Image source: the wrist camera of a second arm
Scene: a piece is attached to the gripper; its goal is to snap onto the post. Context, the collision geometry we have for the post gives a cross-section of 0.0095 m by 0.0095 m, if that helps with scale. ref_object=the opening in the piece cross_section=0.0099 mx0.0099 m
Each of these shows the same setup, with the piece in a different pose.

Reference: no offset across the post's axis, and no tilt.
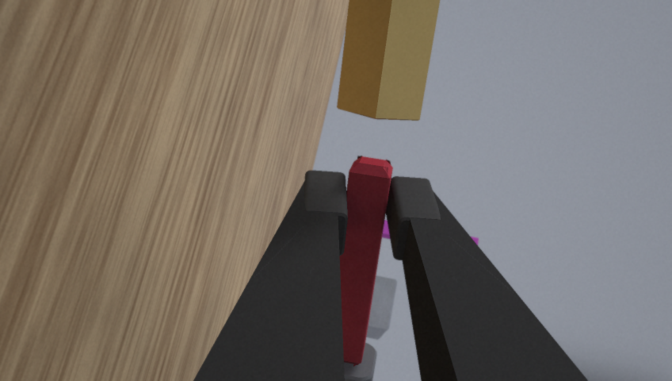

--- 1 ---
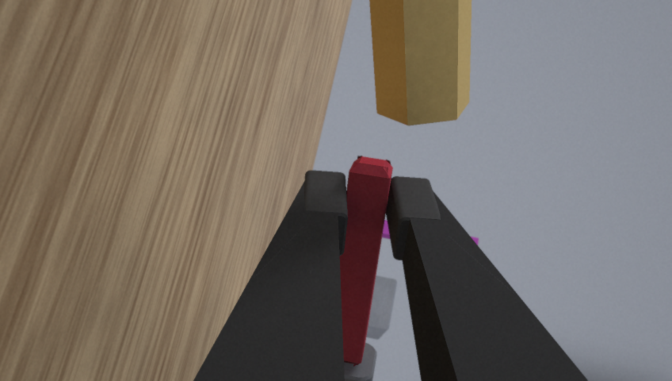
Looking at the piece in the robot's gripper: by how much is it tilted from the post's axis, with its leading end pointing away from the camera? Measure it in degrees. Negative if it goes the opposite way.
11
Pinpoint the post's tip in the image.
[372, 161]
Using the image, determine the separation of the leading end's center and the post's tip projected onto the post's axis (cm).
1.34 cm

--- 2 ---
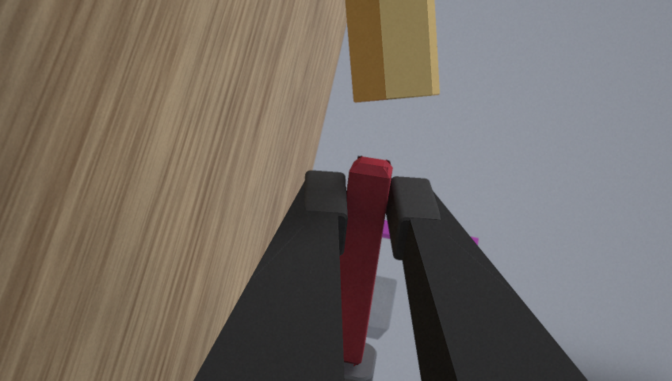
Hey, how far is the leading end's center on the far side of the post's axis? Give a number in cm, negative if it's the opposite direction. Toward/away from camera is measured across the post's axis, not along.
0.56
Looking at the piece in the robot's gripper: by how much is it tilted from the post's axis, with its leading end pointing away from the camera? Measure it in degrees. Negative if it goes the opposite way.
-9
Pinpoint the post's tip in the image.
[372, 161]
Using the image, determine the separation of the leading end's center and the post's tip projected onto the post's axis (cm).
1.40 cm

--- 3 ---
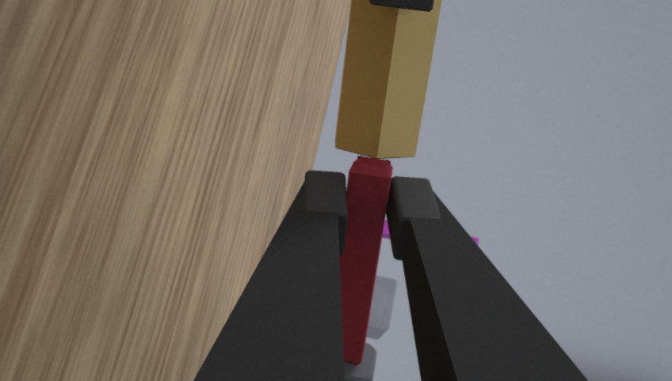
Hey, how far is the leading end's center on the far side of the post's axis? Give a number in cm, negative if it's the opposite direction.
0.18
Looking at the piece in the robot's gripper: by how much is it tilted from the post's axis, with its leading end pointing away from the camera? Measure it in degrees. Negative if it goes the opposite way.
0
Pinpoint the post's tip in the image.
[372, 161]
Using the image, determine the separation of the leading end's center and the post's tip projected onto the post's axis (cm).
0.30 cm

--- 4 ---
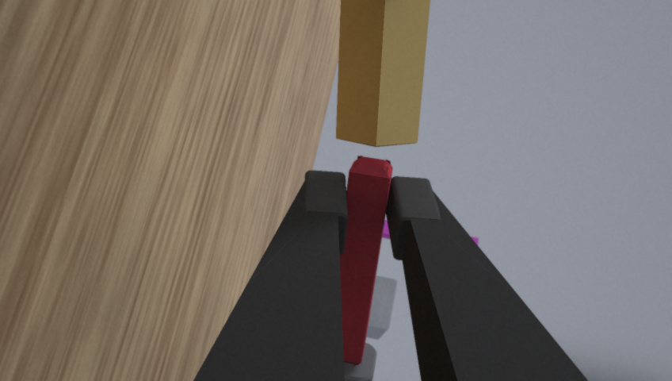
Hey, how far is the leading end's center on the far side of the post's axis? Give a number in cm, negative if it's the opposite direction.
0.13
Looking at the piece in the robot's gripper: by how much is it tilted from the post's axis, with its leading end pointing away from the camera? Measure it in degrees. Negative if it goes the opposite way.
1
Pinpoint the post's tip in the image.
[372, 161]
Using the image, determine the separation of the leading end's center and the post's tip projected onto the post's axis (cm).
0.58 cm

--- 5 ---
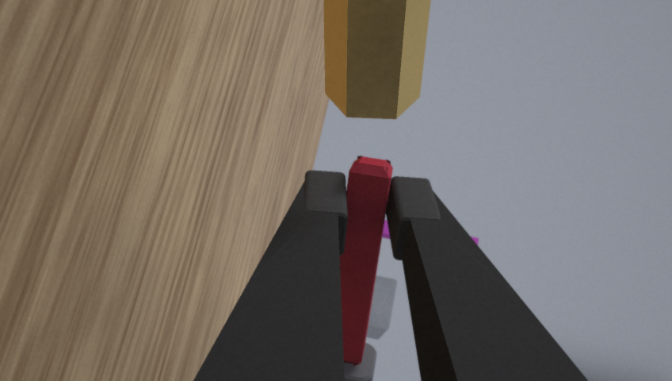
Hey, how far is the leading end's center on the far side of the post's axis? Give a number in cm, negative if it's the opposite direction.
-0.08
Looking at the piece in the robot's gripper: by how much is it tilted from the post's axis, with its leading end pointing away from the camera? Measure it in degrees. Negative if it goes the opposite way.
22
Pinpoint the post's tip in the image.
[372, 161]
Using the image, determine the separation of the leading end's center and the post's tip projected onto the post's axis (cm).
1.48 cm
